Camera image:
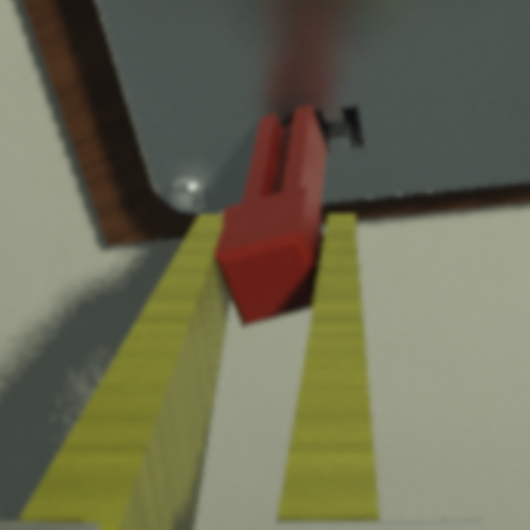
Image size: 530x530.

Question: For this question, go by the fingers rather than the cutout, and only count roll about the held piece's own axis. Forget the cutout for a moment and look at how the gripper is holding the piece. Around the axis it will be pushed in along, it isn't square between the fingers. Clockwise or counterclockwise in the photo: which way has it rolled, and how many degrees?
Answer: counterclockwise, 15.5 degrees
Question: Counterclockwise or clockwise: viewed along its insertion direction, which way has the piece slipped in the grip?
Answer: It has slipped counterclockwise in the grip.
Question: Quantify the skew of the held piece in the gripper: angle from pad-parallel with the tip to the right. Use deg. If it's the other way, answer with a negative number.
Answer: -2.6
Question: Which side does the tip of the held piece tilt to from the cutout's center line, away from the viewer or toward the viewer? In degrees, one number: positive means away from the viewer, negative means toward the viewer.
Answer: +9.9
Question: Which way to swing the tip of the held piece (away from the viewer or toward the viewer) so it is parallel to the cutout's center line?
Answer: Toward
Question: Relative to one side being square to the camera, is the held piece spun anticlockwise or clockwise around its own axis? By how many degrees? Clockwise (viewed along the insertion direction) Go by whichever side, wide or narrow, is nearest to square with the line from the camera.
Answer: 25.4 degrees anticlockwise
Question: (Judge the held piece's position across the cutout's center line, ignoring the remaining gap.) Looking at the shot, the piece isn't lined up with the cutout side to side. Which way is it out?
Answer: Left
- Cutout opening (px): (335,130)
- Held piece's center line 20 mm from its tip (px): (283,202)
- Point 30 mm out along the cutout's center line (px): (322,270)
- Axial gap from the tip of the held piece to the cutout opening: 1.9 mm
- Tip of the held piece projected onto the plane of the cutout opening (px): (294,125)
